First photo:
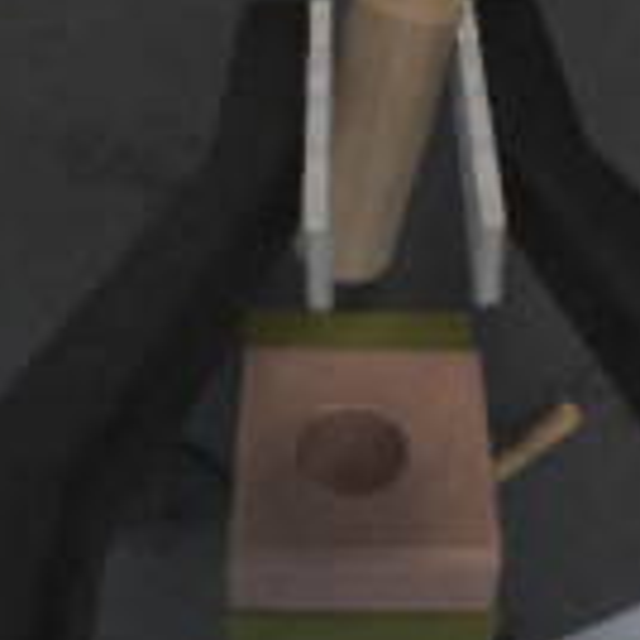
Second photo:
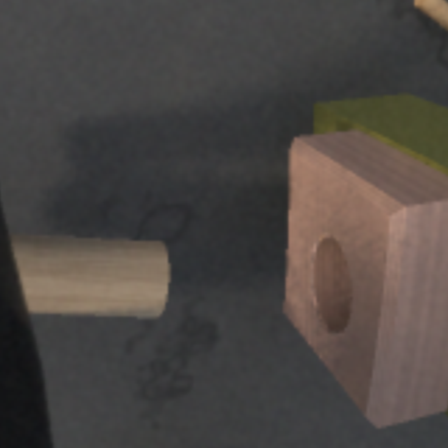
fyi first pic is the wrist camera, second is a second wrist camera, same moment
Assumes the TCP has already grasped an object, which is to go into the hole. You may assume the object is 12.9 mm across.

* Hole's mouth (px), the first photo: (351, 448)
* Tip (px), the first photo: (342, 246)
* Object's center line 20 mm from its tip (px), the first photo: (373, 132)
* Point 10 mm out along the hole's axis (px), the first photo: (354, 403)
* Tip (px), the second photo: (158, 279)
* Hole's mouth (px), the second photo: (329, 285)
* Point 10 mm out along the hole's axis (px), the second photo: (271, 294)
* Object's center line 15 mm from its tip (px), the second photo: (70, 275)
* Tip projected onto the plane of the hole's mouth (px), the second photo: (294, 260)
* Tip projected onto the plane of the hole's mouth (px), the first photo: (337, 366)
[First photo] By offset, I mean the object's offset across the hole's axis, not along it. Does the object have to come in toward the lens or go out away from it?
in
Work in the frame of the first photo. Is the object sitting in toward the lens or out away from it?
out
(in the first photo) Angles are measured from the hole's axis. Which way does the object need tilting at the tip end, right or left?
Right
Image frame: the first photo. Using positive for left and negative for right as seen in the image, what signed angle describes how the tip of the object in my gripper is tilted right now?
10°
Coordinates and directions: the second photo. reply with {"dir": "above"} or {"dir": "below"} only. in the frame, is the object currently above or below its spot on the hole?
{"dir": "above"}
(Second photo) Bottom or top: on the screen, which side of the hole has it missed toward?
top
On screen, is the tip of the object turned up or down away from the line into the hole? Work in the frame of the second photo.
down
